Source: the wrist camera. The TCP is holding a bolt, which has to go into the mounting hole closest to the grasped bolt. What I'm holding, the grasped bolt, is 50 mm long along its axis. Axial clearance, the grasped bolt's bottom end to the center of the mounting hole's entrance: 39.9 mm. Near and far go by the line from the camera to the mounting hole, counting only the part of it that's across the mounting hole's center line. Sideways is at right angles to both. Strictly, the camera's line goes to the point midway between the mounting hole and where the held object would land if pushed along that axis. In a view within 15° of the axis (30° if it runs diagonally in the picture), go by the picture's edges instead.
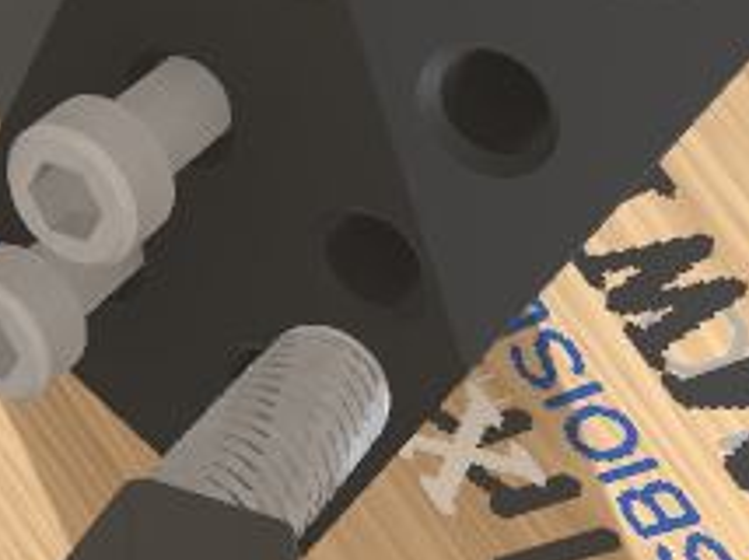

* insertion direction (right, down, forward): [0.58, -0.37, 0.72]
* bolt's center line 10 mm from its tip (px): [269, 452]
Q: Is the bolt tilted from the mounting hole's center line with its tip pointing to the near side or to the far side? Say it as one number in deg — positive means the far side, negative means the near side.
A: 9
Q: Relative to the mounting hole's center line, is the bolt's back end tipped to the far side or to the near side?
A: near side
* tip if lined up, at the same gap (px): [266, 346]
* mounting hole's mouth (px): [486, 110]
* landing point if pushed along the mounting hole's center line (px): [541, 136]
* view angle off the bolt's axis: 38°
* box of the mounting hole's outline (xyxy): [433, 57, 543, 162]
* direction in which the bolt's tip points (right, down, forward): [0.52, -0.26, 0.81]
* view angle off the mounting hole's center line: 37°
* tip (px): [329, 383]
